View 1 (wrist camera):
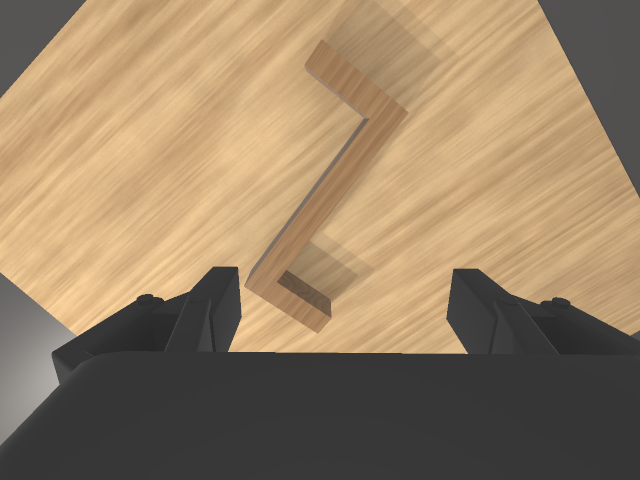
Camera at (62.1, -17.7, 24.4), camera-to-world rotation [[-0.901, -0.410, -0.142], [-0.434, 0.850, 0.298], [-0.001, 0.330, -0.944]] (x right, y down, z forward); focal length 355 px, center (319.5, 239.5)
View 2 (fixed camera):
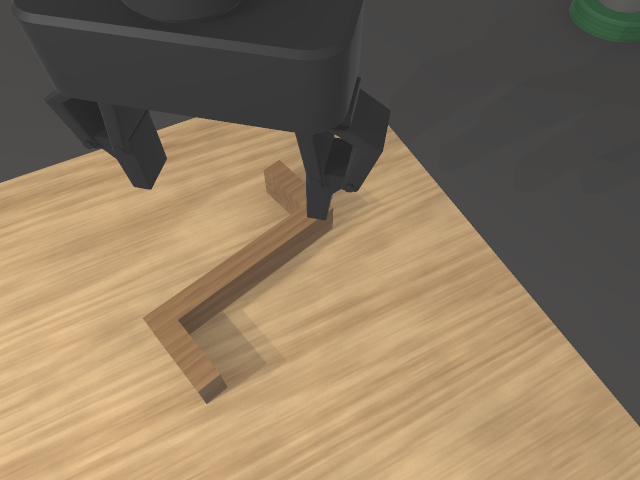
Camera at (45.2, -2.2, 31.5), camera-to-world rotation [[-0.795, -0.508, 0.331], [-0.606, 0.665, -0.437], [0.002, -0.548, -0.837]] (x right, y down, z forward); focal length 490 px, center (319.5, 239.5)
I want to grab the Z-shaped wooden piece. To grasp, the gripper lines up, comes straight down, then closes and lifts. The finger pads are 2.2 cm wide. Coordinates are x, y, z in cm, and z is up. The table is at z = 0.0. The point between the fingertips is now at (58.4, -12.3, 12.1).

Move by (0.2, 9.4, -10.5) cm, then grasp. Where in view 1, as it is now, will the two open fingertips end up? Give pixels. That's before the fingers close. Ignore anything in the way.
(221, 326) and (330, 327)

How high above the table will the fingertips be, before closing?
1.6 cm

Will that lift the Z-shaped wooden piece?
No
